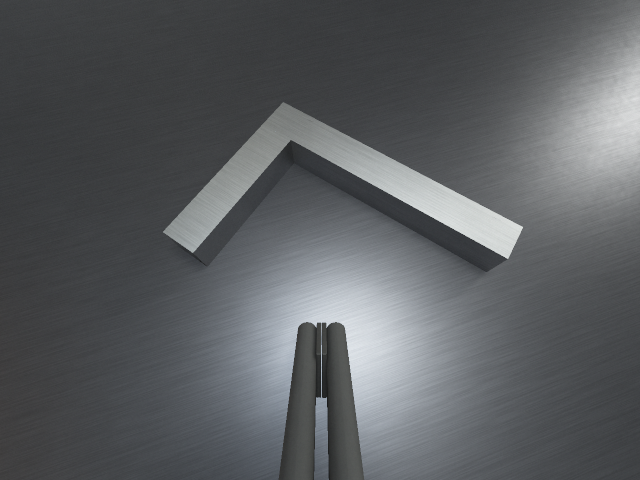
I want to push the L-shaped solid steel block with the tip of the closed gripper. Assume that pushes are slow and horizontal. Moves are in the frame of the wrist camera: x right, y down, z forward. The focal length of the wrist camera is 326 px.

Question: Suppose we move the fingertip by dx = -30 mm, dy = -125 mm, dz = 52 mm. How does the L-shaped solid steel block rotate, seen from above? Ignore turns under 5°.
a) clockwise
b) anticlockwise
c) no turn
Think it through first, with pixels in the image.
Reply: The push goes from [321, 342] to [263, 73].
In the image, it goes mostly up.
The center of mass is at [329, 186].
The push's line passes left of the center of mass.
Pushing up, left of the center of mass, turns it clockwise.
Answer: a

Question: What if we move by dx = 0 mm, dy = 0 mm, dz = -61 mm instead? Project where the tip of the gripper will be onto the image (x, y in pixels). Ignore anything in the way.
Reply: [323, 447]

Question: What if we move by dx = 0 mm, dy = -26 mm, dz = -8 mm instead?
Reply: [321, 273]
